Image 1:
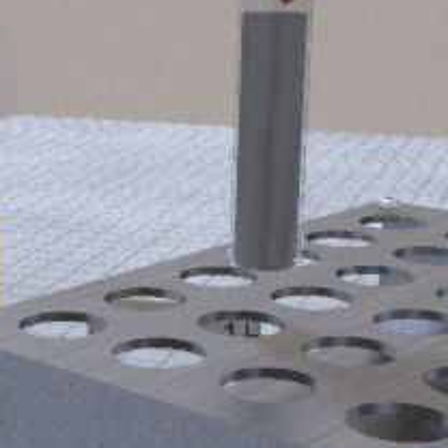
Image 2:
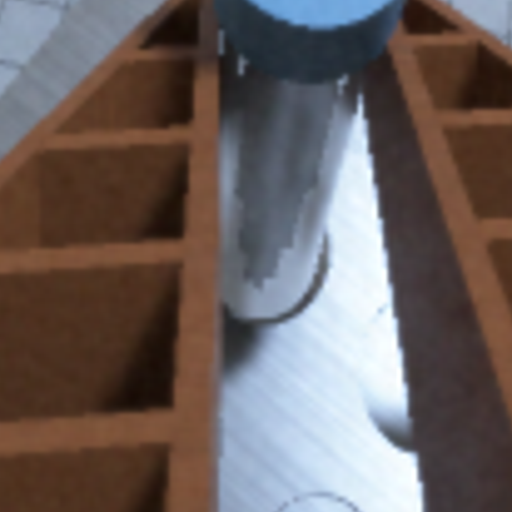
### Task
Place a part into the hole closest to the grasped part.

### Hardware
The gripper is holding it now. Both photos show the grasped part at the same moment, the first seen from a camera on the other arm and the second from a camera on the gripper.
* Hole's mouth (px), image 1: (240, 323)
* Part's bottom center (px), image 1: (264, 263)
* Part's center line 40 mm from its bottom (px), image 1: (272, 65)
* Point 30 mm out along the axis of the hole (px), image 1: (245, 181)
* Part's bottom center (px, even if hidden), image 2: (261, 256)
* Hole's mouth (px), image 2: (267, 249)
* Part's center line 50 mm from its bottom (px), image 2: (286, 109)
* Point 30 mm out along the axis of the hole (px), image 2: (274, 174)
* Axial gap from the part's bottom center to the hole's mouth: 13 mm
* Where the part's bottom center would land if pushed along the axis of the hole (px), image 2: (258, 285)
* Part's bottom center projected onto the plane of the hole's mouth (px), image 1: (262, 325)

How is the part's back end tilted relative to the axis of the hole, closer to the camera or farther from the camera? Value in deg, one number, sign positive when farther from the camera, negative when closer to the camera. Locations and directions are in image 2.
0

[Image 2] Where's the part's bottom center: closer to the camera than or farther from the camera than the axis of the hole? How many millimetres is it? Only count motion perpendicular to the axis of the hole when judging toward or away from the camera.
Closer, 5 mm

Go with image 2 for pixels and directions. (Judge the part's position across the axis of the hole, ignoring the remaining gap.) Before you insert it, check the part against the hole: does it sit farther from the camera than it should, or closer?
Closer

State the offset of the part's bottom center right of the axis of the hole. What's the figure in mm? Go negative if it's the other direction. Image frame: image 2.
-1

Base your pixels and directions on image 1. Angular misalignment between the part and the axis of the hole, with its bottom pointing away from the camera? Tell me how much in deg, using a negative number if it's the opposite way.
-1
